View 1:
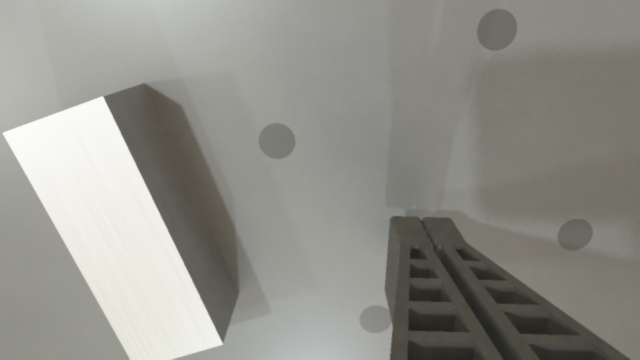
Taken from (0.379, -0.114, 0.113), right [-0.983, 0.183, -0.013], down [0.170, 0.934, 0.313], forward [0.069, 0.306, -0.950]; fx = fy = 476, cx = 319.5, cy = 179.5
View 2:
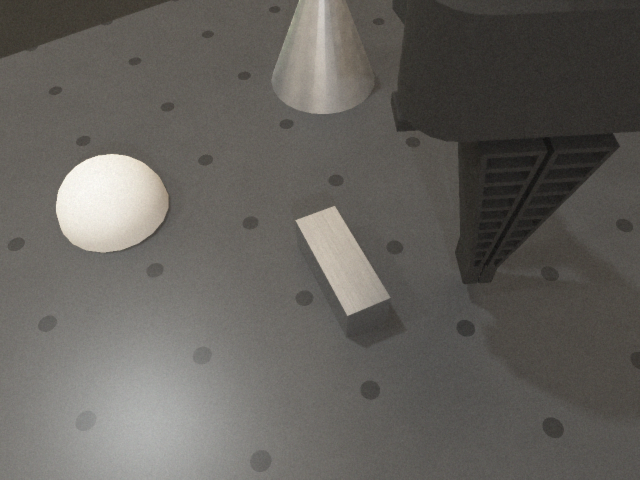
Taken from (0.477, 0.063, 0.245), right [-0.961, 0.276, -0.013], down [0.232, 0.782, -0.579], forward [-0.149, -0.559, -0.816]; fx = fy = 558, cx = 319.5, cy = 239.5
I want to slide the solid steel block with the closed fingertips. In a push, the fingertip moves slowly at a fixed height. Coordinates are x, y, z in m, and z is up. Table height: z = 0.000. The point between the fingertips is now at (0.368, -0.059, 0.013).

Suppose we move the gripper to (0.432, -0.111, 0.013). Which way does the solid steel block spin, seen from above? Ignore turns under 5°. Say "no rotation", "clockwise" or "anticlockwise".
anticlockwise
